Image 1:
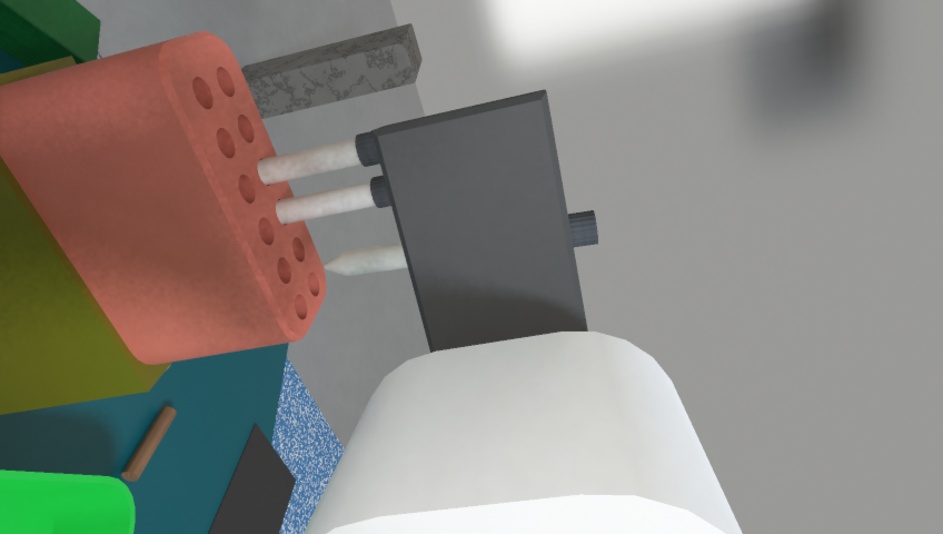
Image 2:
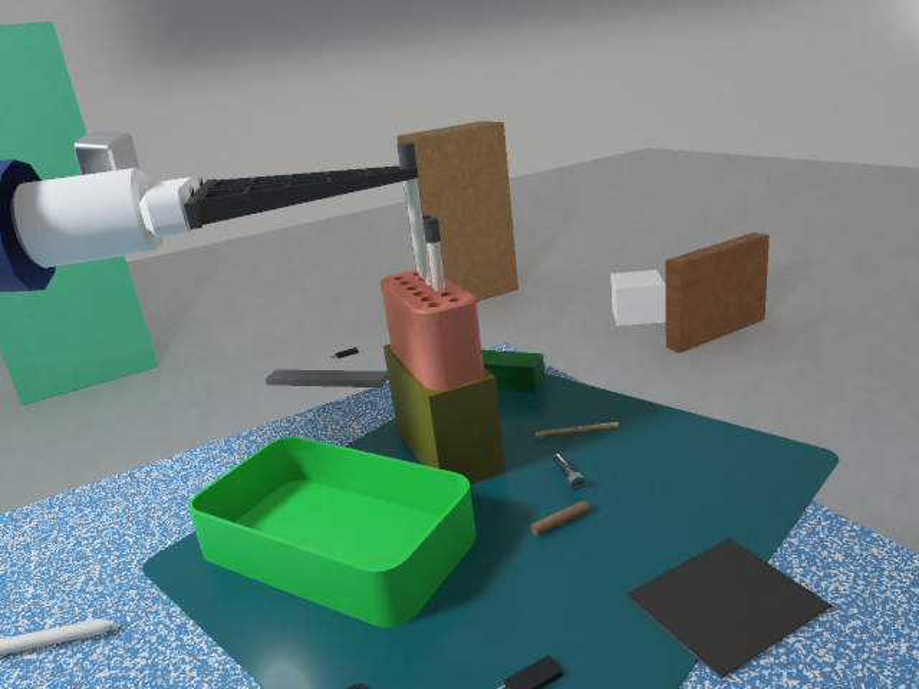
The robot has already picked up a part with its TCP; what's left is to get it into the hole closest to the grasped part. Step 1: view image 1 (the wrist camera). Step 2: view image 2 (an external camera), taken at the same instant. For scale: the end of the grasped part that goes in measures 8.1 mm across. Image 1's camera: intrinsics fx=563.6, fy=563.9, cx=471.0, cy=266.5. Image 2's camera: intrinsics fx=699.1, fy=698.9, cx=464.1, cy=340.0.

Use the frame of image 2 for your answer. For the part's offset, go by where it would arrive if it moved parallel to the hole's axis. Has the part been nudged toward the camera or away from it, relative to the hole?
Toward it

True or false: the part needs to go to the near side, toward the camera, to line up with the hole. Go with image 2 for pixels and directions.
False

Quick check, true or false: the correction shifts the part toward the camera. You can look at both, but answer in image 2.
False

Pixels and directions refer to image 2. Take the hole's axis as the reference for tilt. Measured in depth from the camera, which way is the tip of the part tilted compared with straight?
Away from the camera
